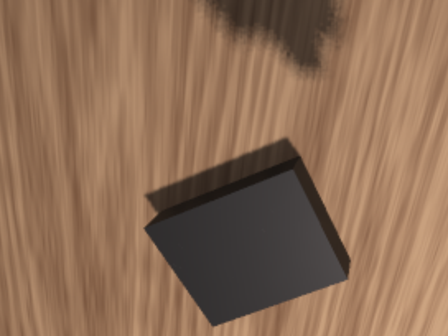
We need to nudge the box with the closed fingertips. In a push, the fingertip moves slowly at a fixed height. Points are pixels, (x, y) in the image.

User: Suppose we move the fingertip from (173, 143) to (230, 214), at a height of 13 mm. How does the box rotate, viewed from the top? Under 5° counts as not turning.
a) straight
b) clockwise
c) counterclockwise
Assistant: a
